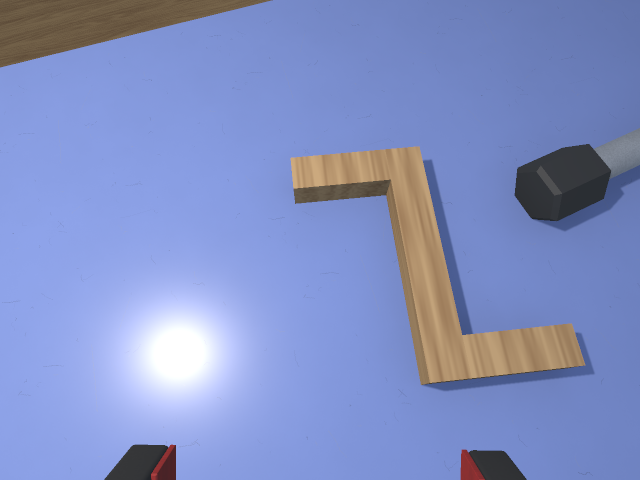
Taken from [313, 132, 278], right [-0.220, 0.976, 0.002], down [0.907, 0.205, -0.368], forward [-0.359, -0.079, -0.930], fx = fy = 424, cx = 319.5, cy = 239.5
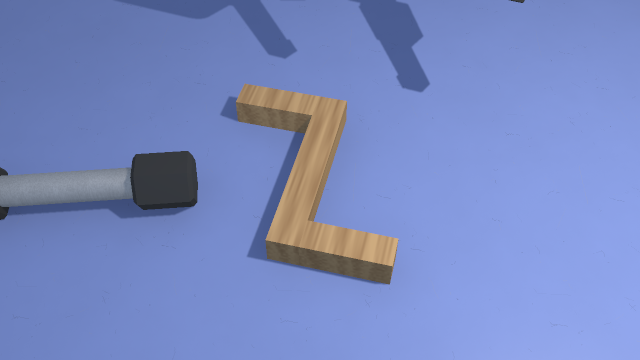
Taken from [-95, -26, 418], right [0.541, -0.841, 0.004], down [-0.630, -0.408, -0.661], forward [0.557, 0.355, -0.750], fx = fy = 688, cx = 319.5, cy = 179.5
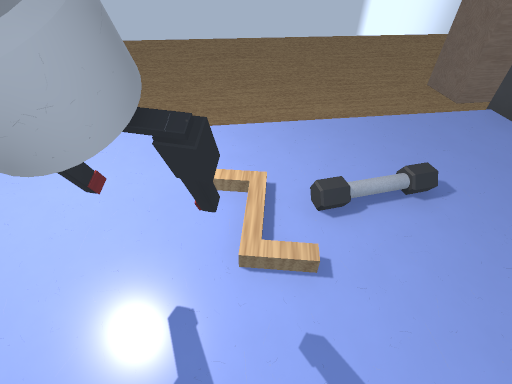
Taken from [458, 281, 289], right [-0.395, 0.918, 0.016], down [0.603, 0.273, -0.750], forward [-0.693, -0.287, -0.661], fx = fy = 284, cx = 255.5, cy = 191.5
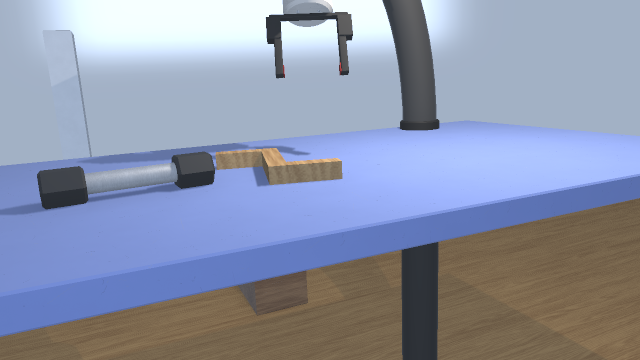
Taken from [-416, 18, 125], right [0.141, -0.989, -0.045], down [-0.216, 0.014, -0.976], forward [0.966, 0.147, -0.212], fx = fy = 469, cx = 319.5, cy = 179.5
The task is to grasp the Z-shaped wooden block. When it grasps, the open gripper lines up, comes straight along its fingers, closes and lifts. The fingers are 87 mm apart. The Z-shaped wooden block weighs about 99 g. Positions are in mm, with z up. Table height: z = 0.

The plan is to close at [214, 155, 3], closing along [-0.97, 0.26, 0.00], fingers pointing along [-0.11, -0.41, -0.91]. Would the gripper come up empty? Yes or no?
Yes
